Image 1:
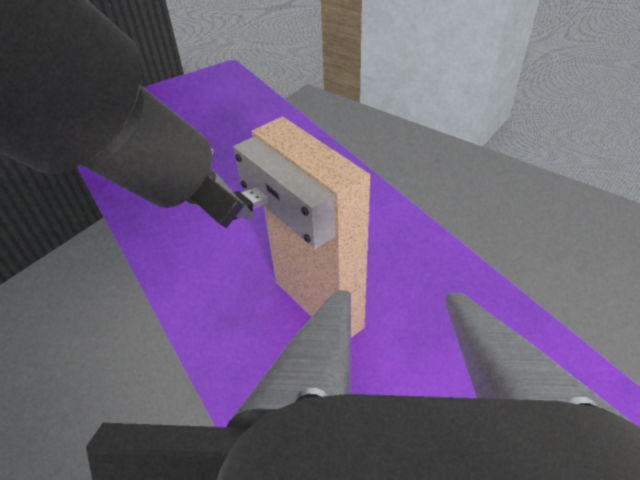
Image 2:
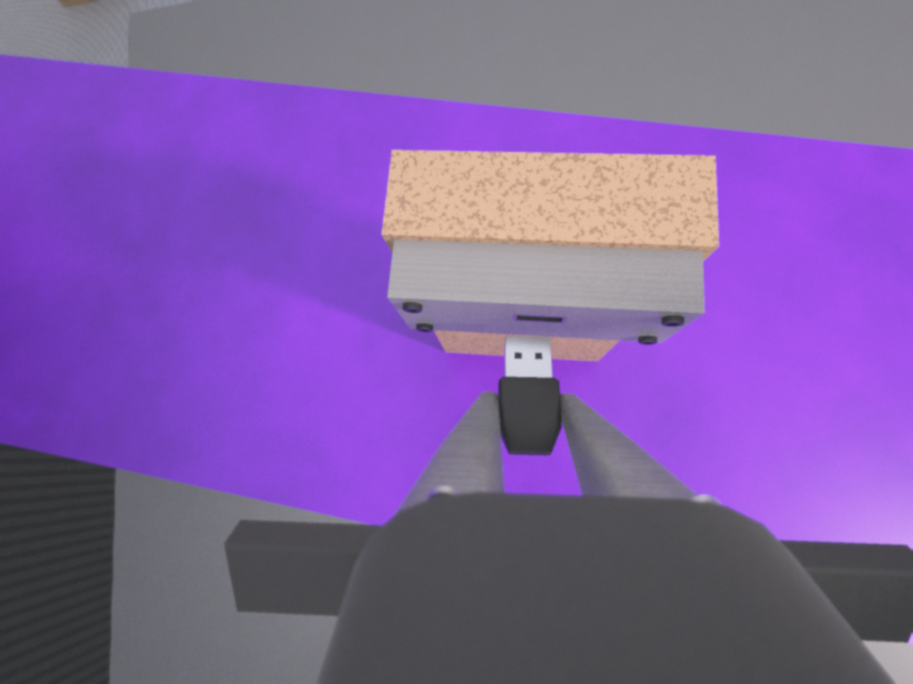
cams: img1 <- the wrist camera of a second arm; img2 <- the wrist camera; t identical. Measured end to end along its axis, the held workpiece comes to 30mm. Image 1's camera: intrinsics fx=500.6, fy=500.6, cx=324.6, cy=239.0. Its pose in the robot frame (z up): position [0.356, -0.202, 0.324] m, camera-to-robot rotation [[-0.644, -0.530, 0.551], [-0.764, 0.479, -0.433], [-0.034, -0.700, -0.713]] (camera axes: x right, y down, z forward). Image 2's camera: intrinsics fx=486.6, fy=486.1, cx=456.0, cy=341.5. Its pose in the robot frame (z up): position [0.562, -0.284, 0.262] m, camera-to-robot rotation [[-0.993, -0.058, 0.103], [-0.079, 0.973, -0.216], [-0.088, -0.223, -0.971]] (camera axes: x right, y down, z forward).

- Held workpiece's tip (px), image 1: [262, 195]
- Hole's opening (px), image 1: [272, 191]
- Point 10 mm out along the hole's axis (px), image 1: [258, 199]
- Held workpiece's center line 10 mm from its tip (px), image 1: [248, 200]
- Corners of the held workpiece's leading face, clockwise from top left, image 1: [255, 186], [268, 196], [268, 203], [255, 193]
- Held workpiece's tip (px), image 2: [527, 339]
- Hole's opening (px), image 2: [539, 318]
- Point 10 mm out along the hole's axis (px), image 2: [537, 355]
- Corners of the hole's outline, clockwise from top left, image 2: [516, 315], [563, 317], [561, 322], [516, 319]
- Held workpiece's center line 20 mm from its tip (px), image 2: [528, 411]
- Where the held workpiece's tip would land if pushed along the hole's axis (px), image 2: [528, 319]
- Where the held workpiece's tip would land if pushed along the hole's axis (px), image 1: [269, 190]
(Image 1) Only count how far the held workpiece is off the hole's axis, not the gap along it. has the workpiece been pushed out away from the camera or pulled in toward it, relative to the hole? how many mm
pushed out away from the camera, 2.8 mm
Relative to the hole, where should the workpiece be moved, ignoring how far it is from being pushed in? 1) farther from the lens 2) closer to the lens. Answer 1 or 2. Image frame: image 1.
2
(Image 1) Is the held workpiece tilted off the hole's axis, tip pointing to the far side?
Yes
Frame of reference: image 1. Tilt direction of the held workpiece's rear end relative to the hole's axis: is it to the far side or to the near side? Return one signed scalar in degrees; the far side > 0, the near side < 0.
-10.3
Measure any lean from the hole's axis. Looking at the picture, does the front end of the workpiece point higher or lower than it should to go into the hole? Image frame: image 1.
lower
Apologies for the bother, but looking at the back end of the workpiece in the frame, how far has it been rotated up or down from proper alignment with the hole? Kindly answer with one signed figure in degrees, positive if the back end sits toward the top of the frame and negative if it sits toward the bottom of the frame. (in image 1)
+5.9°
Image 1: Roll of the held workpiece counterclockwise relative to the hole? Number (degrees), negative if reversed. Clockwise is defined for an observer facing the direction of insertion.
-2.3
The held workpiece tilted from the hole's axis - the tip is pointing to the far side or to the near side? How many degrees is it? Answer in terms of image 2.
11.2 deg to the far side
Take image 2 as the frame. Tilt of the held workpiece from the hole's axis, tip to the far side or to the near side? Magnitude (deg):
11.2 deg to the far side
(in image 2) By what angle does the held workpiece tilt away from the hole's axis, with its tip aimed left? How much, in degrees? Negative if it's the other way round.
3.9
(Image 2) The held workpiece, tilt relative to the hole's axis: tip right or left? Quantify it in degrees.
3.9 deg left
